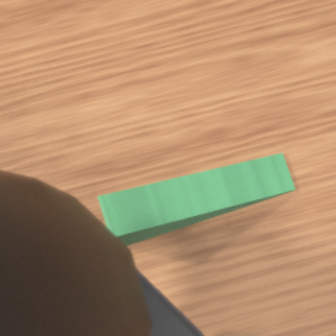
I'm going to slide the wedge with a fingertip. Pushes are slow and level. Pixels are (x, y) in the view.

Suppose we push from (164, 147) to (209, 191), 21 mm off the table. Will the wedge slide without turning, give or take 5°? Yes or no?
No
